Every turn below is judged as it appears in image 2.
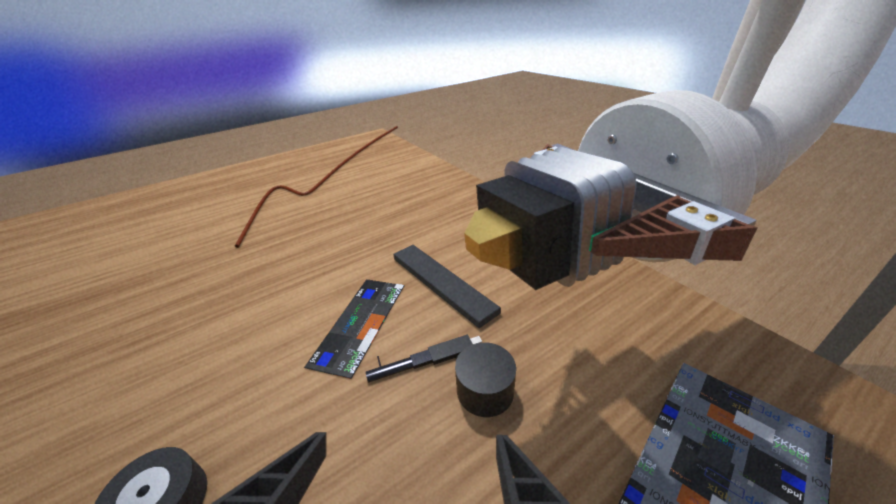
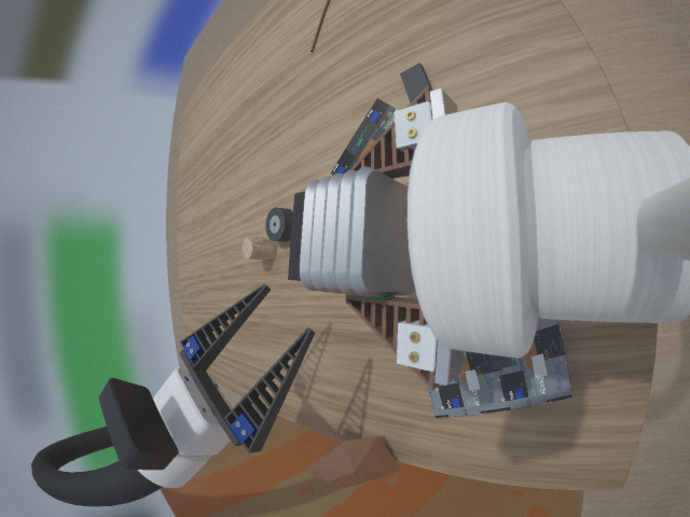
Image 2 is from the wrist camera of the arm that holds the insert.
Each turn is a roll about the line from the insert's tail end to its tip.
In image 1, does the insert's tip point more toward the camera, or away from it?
toward

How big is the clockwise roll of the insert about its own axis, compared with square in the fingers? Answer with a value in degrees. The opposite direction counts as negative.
5

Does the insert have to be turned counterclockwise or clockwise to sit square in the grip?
counterclockwise

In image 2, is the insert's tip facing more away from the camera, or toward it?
away
